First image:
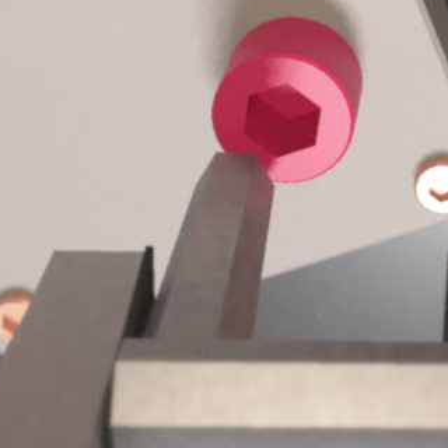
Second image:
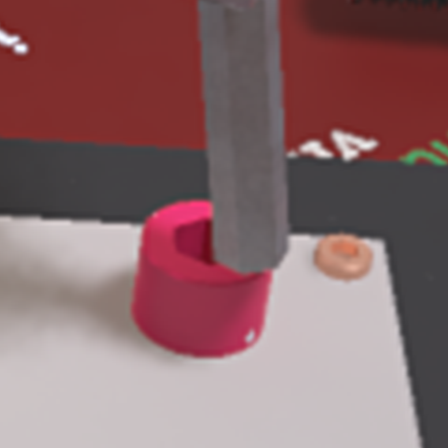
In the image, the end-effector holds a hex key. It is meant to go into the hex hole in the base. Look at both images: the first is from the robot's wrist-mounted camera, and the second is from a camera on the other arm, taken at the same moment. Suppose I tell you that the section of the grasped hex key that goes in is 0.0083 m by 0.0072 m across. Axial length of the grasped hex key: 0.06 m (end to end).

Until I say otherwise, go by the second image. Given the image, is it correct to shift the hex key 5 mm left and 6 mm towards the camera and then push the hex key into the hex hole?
No. That move goes the wrong way. Swing the hex key's rear end 11° right and 8° towards the camera, pivoting on its leading end. Roll it 23° counterclockwise, as seen from its rear end. Shift the hex key 5 mm left and 6 mm away from the camera. Then slide it straight in.

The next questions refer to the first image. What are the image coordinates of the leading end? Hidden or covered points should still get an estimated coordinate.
[235, 184]

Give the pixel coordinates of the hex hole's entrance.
[282, 120]

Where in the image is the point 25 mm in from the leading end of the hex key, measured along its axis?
[217, 258]

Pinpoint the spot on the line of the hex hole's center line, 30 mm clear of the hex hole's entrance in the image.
[236, 266]

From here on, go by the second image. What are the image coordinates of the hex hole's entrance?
[208, 241]

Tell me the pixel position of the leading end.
[252, 258]

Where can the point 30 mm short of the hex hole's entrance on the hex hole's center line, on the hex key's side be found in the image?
[242, 21]

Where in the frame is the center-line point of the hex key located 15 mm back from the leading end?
[245, 137]

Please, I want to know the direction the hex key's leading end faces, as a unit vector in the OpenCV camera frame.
[0.14, 0.89, 0.43]

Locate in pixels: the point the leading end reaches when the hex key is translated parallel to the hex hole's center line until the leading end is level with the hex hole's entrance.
[248, 280]

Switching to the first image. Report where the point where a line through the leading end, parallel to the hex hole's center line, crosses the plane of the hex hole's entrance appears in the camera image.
[240, 170]

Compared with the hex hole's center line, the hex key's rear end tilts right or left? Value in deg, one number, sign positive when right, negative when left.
2

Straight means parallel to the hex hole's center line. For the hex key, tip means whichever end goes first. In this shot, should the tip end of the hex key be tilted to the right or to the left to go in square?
It should be tilted to the right.
